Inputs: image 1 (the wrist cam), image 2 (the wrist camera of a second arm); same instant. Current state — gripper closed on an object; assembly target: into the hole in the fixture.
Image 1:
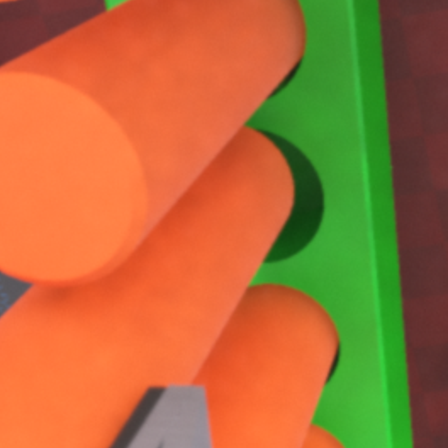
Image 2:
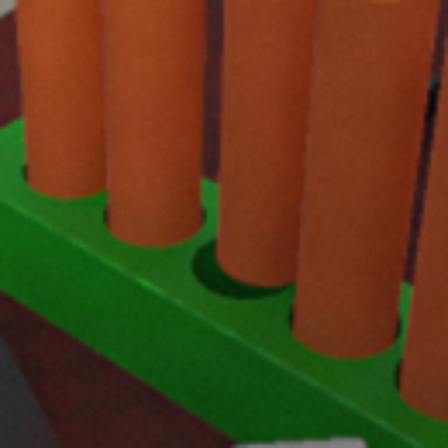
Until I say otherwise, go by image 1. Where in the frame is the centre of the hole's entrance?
(255, 197)
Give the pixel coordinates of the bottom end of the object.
(231, 183)
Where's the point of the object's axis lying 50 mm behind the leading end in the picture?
(141, 301)
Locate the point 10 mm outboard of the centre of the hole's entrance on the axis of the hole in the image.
(241, 217)
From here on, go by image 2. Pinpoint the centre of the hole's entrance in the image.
(245, 265)
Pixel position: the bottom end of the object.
(265, 259)
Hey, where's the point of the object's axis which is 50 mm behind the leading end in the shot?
(277, 60)
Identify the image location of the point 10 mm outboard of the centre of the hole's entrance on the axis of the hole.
(247, 229)
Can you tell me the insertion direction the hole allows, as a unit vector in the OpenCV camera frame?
[0.03, 0.76, 0.65]
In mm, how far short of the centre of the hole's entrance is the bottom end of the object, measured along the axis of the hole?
2 mm
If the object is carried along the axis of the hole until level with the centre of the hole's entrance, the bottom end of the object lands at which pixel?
(265, 264)
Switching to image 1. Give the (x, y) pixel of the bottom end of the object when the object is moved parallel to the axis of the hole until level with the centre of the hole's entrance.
(233, 181)
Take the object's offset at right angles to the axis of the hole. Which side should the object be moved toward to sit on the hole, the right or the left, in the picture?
right
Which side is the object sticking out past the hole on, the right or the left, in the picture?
left
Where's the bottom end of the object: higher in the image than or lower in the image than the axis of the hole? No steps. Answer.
higher
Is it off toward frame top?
Yes
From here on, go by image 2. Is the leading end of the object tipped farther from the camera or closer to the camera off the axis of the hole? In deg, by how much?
0 degrees
